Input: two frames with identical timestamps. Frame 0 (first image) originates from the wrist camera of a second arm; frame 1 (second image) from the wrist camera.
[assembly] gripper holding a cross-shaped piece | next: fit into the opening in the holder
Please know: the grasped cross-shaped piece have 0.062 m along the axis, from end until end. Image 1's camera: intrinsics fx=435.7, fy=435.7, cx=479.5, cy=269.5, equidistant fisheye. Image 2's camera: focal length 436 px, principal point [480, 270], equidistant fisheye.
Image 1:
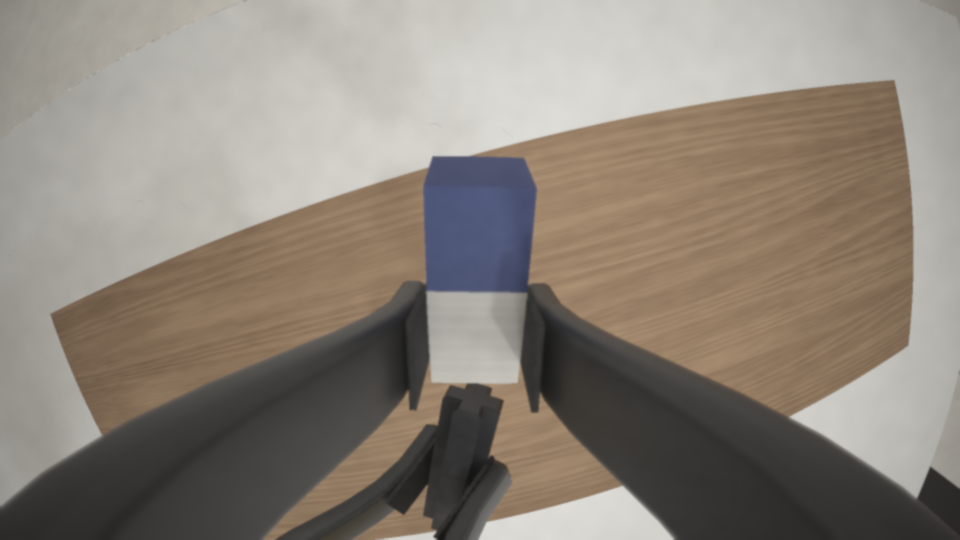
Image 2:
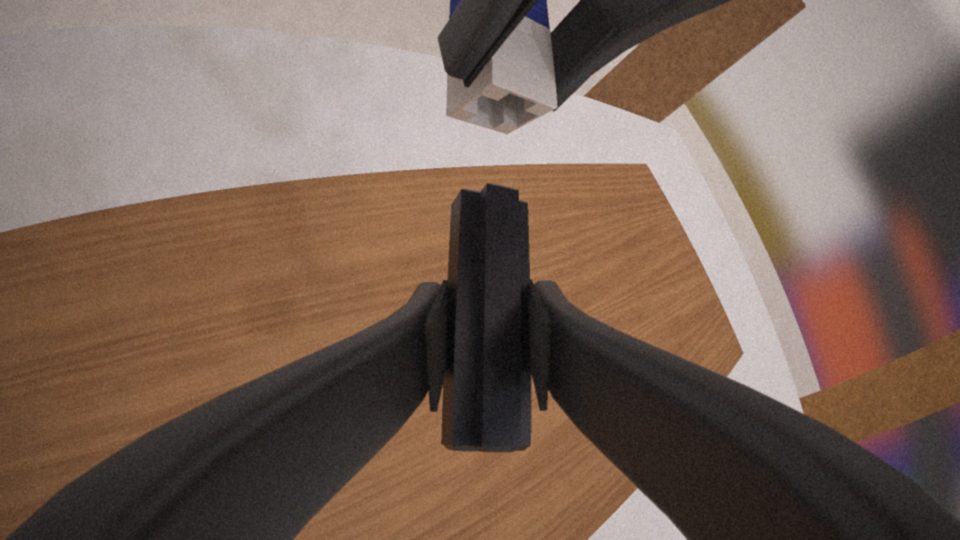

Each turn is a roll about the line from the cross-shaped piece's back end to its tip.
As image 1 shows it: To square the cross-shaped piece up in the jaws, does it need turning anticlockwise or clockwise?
clockwise

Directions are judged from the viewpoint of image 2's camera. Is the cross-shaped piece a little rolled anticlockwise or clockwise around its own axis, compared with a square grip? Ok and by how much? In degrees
clockwise, 21 deg

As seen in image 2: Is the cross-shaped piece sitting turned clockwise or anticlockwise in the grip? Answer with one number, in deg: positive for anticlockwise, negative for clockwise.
-21

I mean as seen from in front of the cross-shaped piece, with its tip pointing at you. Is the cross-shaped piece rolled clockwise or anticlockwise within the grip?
anticlockwise
